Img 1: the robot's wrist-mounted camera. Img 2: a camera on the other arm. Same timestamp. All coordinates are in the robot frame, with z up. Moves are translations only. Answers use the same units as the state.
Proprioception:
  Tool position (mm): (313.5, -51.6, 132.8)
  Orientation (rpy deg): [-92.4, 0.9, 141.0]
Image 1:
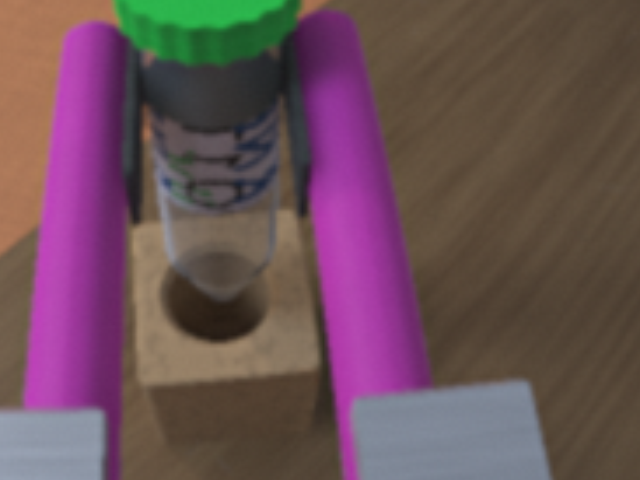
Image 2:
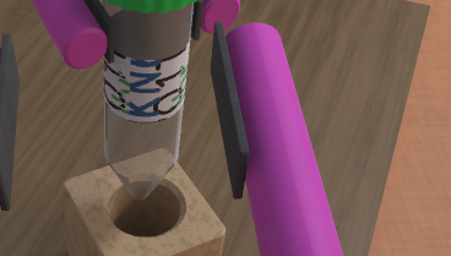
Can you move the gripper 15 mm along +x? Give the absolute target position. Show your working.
Now at (313.5, -51.6, 132.8)
Move by (15.0, 0.0, 0.0)
x: 313.5 + 15.0 = 328.5
y: -51.6 + 0.0 = -51.6
z: 132.8 + 0.0 = 132.8
Answer: (328.5, -51.6, 132.8)
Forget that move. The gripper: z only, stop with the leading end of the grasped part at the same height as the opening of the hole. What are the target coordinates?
(313.5, -51.6, 128.2)
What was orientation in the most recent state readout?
[-92.4, 0.9, 141.0]
